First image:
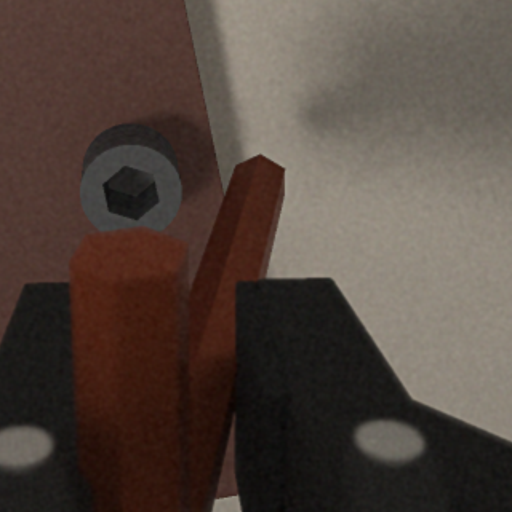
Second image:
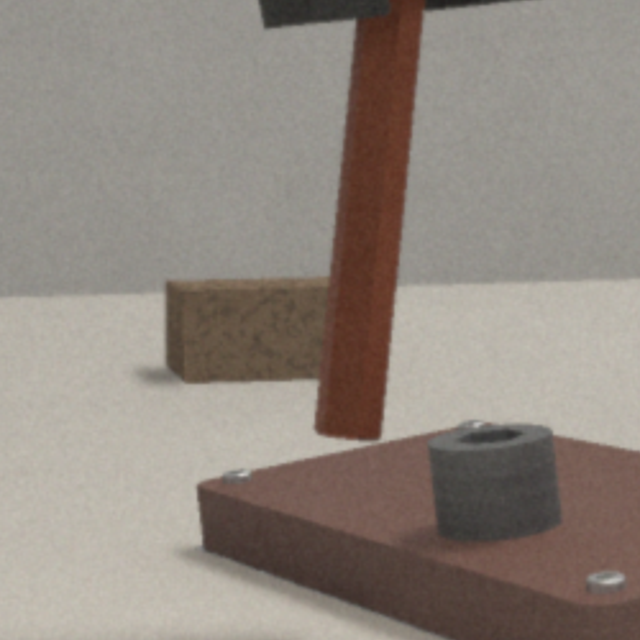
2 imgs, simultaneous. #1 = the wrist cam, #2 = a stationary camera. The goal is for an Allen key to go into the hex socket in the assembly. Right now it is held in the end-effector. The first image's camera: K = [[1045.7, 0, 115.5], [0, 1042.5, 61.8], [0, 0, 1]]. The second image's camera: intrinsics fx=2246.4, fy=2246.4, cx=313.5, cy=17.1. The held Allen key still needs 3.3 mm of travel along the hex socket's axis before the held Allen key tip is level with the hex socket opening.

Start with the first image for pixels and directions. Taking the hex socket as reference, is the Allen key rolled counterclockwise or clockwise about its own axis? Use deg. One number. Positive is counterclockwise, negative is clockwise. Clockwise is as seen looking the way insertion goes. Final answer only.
-11
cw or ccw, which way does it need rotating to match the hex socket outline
ccw
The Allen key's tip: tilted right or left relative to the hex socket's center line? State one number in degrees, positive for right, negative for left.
14
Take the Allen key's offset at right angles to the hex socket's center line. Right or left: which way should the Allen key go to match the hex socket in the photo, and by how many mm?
Left, 19 mm
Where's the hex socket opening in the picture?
[130, 193]
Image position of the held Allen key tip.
[260, 178]
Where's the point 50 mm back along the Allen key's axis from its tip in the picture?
[205, 364]
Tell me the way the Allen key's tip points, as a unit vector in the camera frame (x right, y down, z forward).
[0.24, -0.28, 0.93]
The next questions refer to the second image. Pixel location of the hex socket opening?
[489, 436]
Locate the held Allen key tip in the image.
[347, 438]
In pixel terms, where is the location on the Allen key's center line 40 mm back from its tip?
[380, 107]
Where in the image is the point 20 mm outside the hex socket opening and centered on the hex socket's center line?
[471, 276]
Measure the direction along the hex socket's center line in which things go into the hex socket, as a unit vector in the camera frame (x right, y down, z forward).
[0.11, 0.99, -0.01]
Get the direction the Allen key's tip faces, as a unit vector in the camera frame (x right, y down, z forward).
[-0.10, 0.99, -0.12]
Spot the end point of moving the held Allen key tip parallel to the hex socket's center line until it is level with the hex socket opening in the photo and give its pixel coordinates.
[350, 465]
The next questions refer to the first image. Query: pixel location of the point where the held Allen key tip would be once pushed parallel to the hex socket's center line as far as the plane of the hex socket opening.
[257, 171]
